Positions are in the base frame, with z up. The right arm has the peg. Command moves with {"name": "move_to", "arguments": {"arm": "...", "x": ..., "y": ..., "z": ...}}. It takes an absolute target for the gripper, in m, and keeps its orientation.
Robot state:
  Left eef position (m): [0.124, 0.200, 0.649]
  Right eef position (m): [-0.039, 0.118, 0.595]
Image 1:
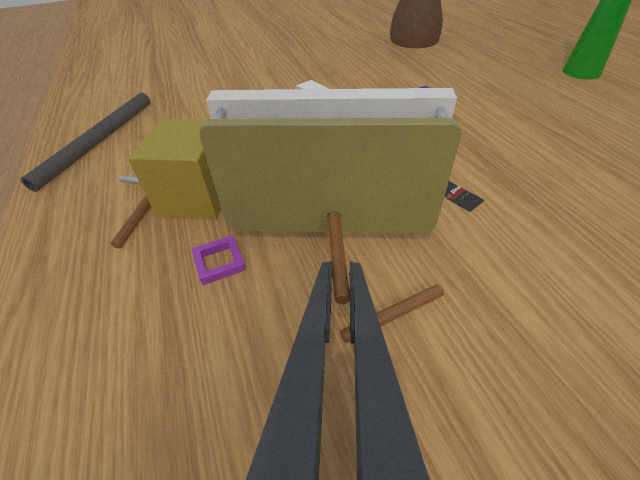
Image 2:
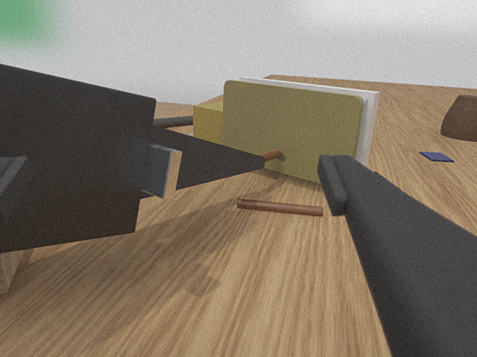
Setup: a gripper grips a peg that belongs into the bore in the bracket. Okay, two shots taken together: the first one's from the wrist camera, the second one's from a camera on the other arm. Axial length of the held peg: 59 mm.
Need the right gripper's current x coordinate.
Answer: -0.039
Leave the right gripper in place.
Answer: {"name": "move_to", "arguments": {"arm": "right", "x": -0.039, "y": 0.118, "z": 0.595}}
